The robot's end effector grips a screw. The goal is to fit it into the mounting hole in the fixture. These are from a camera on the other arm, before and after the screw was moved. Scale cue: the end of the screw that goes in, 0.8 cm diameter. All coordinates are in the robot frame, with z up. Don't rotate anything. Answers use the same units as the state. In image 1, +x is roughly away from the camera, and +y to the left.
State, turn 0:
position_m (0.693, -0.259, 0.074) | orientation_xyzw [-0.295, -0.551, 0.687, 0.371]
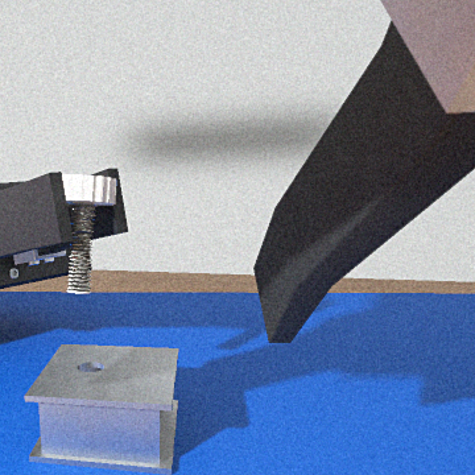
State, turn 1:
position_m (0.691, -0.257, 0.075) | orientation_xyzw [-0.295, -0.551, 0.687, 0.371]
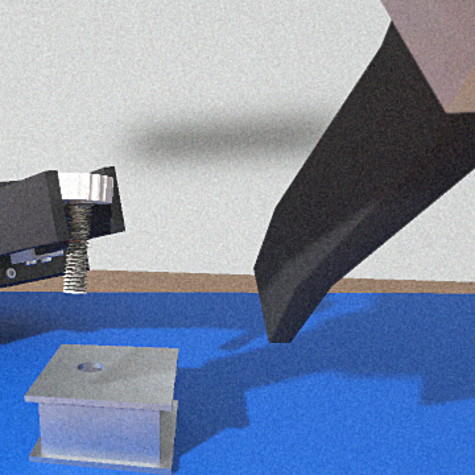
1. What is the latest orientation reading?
[-0.295, -0.551, 0.687, 0.371]
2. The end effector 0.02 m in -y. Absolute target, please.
(0.691, -0.277, 0.075)
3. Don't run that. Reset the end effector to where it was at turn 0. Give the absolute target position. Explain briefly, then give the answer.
Now at (0.691, -0.257, 0.075)
Move by (0.002, -0.002, -0.001)
x: 0.691 + 0.002 = 0.693
y: -0.257 - 0.002 = -0.259
z: 0.075 - 0.001 = 0.074
=> (0.693, -0.259, 0.074)
